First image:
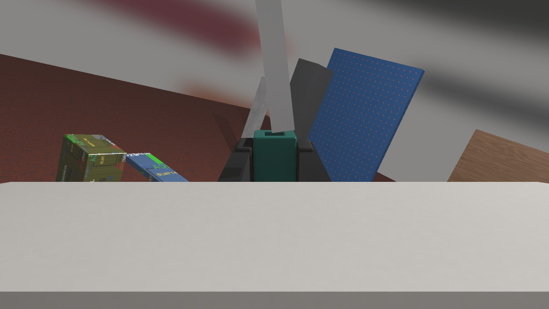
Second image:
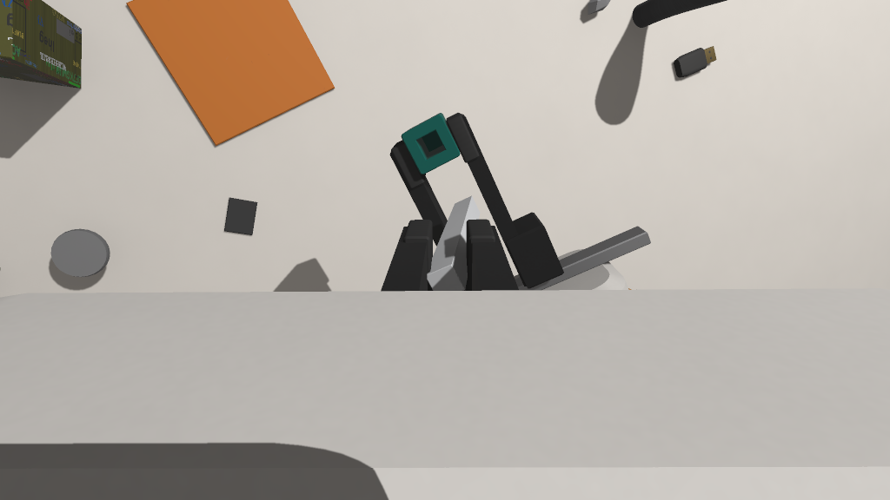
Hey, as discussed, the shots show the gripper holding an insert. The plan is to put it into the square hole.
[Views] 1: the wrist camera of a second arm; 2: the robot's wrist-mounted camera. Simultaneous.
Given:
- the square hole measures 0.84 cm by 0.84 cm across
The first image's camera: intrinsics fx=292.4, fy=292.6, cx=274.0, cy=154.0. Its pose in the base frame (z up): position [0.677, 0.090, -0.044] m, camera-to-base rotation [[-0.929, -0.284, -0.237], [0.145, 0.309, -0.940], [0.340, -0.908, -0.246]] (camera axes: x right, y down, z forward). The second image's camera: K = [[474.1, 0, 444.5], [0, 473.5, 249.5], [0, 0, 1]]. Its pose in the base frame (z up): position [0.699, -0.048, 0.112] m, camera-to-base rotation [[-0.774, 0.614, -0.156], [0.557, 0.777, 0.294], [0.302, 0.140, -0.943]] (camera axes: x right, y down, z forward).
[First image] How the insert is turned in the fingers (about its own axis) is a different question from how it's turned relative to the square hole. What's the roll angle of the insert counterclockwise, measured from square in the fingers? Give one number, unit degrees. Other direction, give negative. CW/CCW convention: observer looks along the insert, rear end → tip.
26.4
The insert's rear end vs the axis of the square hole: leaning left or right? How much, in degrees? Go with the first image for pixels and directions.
left, 6.9 degrees
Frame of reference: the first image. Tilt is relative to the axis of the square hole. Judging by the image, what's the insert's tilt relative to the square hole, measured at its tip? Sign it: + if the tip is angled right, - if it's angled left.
6.9°
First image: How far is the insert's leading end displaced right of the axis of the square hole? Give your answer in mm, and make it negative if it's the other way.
3.1
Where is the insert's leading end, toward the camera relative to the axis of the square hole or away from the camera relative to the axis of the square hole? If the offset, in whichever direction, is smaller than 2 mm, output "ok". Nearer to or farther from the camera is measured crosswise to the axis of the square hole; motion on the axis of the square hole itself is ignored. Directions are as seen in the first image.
toward
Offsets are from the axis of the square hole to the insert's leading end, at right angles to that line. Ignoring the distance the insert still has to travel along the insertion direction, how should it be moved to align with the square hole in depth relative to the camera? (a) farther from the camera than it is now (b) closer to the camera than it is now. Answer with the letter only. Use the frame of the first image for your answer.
a
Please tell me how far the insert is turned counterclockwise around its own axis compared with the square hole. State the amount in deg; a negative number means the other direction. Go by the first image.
-0.4
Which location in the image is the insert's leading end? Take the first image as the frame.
(282, 129)
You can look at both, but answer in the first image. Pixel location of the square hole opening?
(274, 133)
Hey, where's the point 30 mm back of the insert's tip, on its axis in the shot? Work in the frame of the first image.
(271, 33)
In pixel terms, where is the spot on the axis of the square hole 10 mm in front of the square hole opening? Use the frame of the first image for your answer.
(274, 109)
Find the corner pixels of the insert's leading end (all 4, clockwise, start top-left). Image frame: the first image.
(271, 129), (292, 126), (294, 130), (271, 133)
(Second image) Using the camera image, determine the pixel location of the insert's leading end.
(467, 207)
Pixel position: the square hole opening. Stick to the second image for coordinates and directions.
(430, 145)
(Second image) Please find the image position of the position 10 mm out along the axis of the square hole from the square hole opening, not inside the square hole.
(429, 147)
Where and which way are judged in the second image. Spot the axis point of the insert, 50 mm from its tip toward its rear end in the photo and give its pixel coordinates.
(454, 252)
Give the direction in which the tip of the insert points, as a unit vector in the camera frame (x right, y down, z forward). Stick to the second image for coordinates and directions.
[0.12, -0.34, 0.93]
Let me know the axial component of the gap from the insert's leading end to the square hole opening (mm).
6.5 mm
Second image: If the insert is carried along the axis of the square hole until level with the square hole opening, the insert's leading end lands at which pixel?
(466, 204)
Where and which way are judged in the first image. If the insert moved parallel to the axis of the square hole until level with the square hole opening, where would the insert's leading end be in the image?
(282, 148)
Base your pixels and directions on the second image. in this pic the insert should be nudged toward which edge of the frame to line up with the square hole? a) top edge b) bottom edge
a
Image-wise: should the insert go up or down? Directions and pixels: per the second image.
Up
